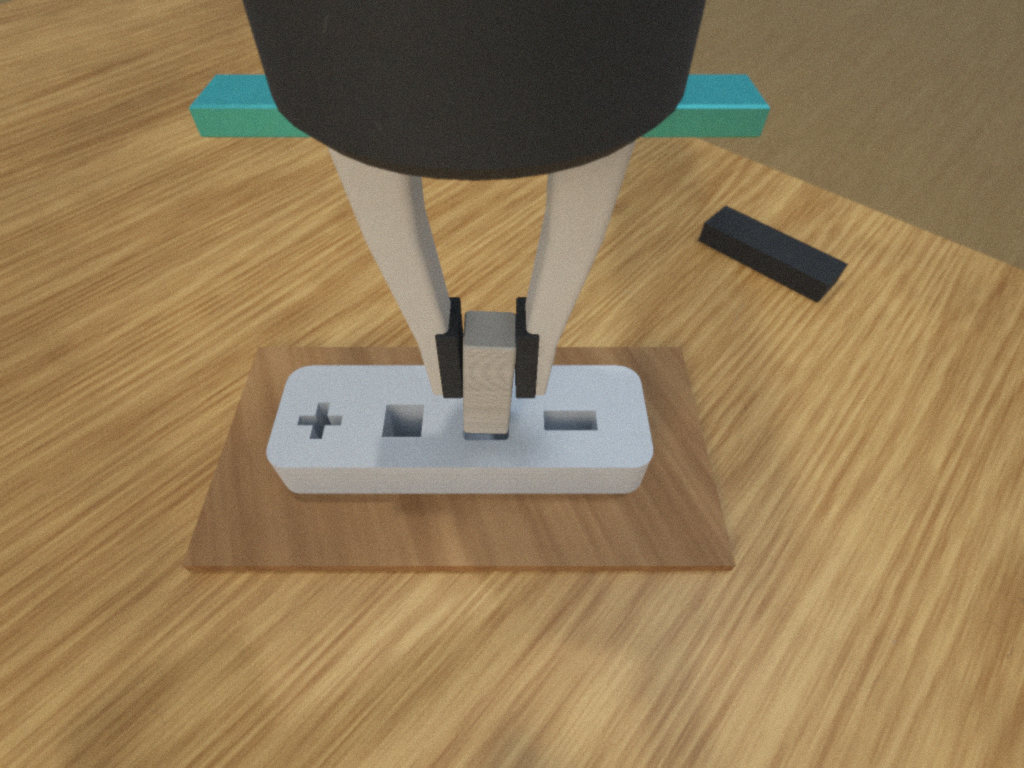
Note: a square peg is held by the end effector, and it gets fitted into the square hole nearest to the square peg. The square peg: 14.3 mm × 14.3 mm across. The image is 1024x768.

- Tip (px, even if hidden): (486, 415)
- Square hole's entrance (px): (486, 420)
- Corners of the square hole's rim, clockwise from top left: (465, 402), (508, 402), (508, 439), (463, 439)
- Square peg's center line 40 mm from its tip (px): (490, 329)
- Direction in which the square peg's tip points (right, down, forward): [-0.05, 0.62, 0.78]
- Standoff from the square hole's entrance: 5.2 mm
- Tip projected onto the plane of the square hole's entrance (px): (486, 424)
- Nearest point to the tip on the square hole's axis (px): (486, 411)
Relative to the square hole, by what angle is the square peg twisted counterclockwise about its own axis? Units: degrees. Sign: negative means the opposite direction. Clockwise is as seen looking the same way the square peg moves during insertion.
0.0
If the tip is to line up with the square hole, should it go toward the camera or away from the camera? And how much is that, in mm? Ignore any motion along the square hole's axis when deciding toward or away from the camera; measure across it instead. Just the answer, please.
Away, 1.7 mm
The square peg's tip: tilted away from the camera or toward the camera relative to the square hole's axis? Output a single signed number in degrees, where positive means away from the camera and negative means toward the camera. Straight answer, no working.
-1.6
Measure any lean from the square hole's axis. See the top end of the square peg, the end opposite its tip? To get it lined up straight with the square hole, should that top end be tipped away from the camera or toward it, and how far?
Toward the camera, 1.6 degrees.
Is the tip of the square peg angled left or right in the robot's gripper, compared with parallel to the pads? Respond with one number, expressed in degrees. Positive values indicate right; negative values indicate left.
-3.1
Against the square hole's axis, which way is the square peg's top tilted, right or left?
Right
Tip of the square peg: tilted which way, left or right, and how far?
3.2° to the left
